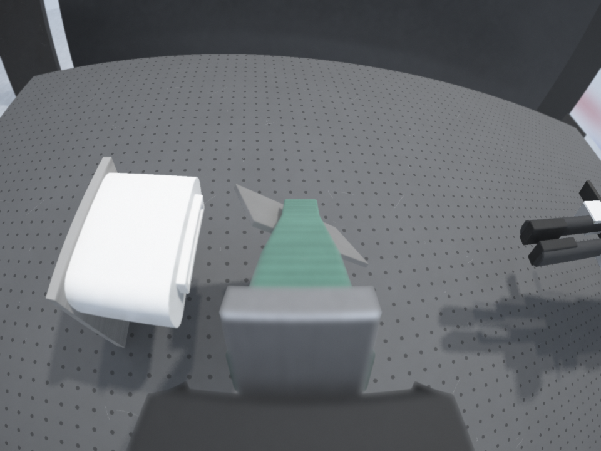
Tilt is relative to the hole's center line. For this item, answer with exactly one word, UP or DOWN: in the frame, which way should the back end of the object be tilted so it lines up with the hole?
UP
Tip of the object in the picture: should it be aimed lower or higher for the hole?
lower
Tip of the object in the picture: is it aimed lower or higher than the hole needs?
higher
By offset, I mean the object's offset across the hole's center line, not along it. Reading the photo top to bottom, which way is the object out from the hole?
Toward the top
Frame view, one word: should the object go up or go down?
down
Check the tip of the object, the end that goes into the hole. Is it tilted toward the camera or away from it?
Toward the camera
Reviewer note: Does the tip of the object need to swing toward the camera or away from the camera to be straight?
The tip needs to swing 27° away from the camera.
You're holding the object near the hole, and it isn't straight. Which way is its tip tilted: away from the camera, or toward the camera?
toward
